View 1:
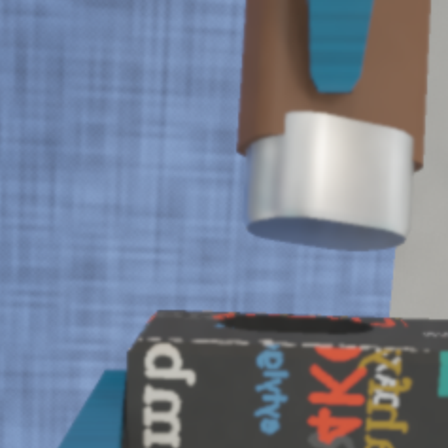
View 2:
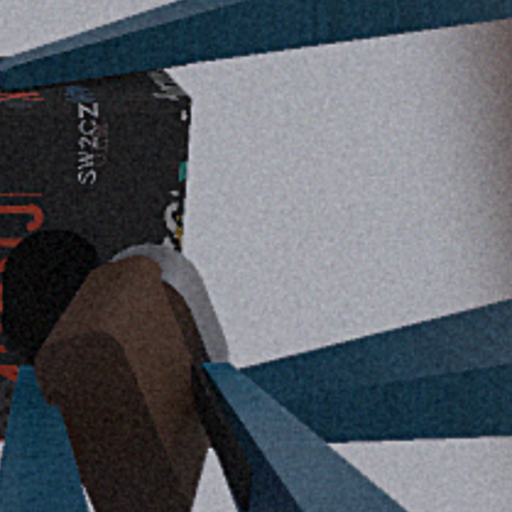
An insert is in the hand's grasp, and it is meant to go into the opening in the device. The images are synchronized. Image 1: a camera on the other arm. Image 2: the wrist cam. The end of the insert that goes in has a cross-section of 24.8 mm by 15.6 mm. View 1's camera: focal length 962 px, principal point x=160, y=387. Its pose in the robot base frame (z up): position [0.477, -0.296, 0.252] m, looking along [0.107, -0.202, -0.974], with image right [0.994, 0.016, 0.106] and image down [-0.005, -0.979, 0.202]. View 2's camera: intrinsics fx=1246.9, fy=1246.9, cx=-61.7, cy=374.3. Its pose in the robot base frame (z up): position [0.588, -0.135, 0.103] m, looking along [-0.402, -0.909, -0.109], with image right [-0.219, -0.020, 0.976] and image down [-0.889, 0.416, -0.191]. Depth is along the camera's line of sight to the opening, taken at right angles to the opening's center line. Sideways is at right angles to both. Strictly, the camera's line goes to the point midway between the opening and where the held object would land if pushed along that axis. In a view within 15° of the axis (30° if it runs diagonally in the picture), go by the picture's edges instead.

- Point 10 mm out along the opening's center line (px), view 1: x=298, y=262
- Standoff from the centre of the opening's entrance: 15 mm
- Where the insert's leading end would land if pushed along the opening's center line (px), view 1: x=319, y=341
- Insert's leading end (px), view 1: x=326, y=234
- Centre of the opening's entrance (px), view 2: x=52, y=305
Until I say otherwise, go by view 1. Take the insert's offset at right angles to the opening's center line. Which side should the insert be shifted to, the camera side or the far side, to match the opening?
The far side, 14 mm.
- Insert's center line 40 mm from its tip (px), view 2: x=112, y=440
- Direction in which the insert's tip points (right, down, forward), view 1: [-0.07, 0.99, -0.08]
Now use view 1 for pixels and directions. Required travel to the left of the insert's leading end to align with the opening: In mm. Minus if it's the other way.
4
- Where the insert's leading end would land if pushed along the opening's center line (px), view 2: x=146, y=285
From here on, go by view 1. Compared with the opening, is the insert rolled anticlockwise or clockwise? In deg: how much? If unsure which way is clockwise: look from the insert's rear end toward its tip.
Anticlockwise, 24.3 deg
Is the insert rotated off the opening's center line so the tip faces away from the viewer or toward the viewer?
Toward
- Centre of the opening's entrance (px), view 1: x=295, y=324
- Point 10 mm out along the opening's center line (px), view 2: x=58, y=330
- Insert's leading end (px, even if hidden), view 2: x=163, y=322
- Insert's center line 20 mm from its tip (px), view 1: x=333, y=98
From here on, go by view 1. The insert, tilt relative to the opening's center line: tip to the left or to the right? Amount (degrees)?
0.0 deg
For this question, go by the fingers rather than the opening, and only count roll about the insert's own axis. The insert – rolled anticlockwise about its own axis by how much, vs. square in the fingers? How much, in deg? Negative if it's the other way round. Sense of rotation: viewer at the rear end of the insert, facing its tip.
24.1
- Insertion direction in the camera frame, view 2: [-0.01, -0.41, 0.91]
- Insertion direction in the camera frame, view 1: [-0.02, 0.97, 0.23]
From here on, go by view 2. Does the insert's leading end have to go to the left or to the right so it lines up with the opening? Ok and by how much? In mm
Left, 15 mm
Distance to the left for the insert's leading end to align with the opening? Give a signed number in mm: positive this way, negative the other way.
15
